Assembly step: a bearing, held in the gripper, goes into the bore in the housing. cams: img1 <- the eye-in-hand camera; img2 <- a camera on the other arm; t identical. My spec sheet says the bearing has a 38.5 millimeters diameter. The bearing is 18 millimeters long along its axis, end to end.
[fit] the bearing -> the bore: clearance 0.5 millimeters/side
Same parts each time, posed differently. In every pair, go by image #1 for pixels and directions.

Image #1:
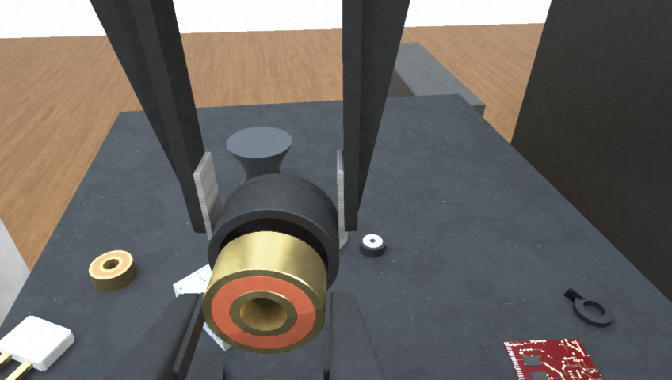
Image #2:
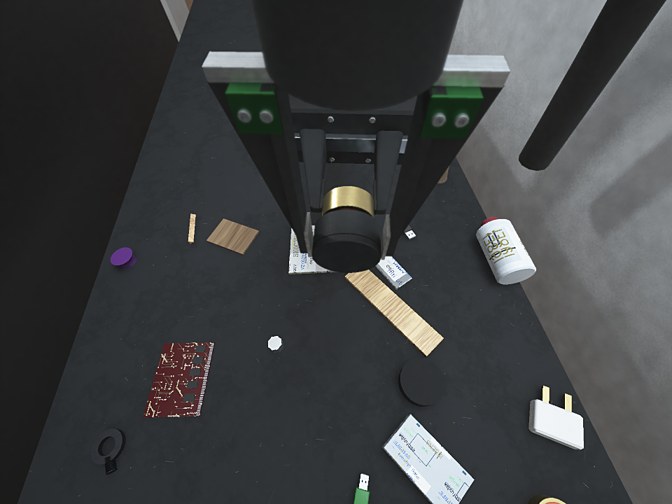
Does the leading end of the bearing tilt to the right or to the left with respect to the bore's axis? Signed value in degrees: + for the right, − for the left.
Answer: 0
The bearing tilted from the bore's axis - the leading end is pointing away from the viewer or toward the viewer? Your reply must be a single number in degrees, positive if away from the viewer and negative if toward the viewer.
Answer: 0
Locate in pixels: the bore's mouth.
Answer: (273, 263)

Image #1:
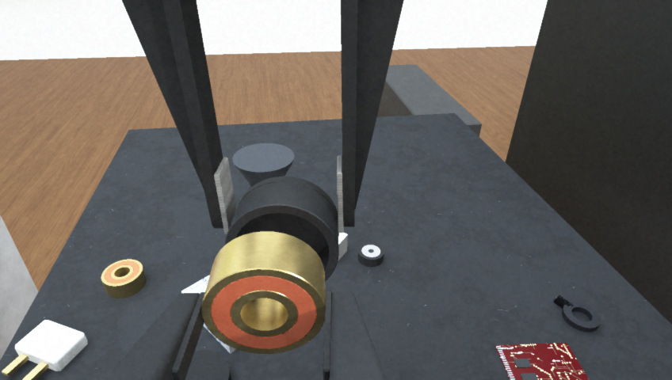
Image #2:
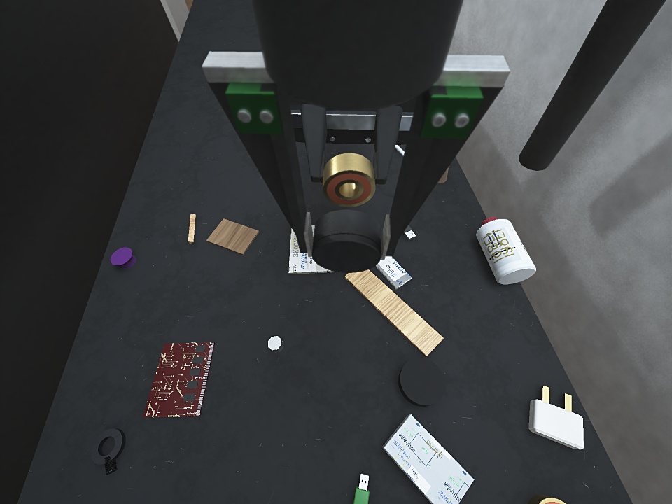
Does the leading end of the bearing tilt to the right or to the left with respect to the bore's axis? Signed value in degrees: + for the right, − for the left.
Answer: -4
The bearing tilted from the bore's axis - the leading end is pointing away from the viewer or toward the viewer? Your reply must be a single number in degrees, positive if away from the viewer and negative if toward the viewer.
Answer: -2
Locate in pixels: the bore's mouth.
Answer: (281, 253)

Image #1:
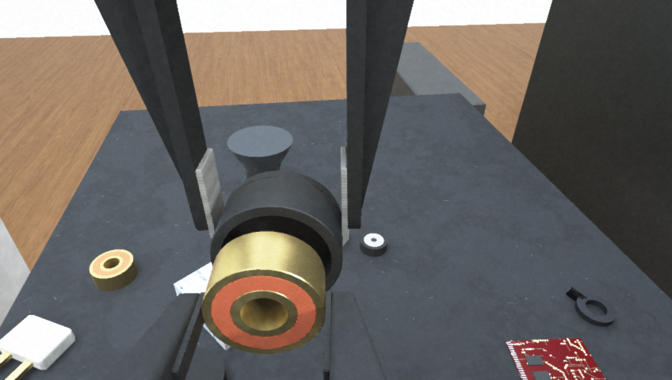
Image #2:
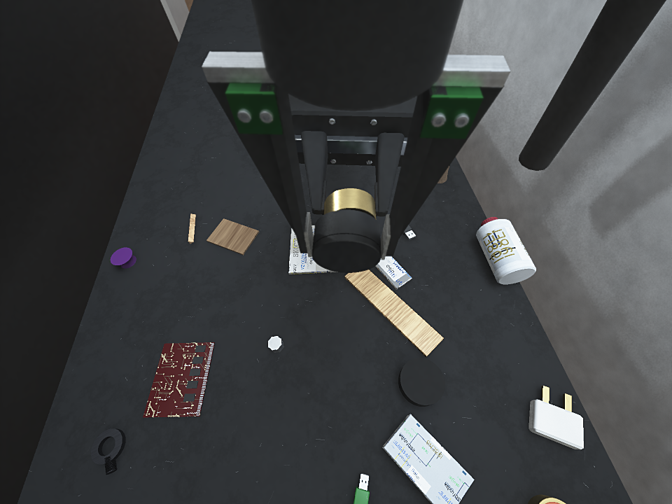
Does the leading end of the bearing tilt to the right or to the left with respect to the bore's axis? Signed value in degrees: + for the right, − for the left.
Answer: -2
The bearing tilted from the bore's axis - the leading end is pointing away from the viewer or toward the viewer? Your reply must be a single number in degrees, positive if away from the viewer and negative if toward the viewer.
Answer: 1
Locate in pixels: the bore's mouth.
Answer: (276, 260)
